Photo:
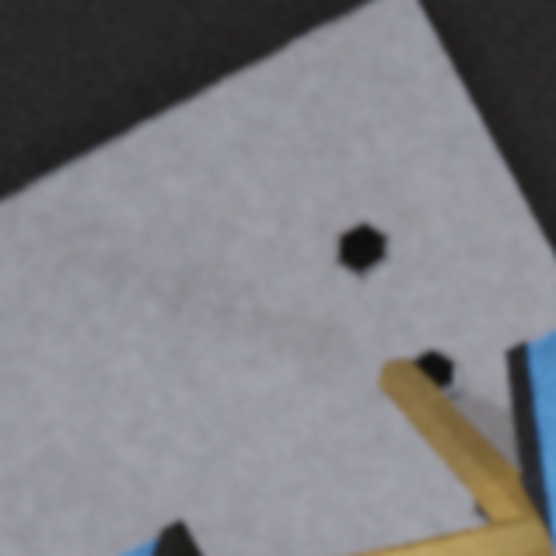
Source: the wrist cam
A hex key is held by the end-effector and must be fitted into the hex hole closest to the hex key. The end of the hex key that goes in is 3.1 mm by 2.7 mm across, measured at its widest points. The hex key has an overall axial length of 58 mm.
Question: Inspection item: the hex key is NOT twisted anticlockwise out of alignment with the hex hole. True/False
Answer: True
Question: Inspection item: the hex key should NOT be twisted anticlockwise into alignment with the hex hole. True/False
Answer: False
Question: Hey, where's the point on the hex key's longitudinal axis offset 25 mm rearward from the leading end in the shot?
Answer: [454, 438]
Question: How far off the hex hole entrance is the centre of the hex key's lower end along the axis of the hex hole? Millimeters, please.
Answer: Hard to tell when looking along the axis: probably 0 to 14 mm. A side view would settle it.
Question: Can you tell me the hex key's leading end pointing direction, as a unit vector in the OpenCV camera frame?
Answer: [-0.13, -0.09, 0.99]
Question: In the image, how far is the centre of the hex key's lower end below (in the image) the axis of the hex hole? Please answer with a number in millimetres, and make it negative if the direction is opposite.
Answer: -1
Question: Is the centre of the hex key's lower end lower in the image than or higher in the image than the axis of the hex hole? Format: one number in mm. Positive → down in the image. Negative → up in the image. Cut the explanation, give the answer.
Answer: -1
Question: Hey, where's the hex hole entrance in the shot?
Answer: [433, 377]
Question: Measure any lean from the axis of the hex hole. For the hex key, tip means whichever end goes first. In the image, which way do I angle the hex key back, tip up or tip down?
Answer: Tip up
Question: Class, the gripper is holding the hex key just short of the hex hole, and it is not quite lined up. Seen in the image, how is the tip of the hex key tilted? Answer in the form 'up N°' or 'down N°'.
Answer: down 4°
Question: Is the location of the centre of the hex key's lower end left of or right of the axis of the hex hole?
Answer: left
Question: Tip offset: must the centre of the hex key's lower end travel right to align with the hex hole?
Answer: yes
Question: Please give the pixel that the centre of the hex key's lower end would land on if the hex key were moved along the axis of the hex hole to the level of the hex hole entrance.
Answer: [395, 364]
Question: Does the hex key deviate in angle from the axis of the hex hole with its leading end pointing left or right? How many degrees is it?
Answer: 5° left
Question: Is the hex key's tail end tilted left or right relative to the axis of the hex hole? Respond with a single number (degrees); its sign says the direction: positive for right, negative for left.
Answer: +5
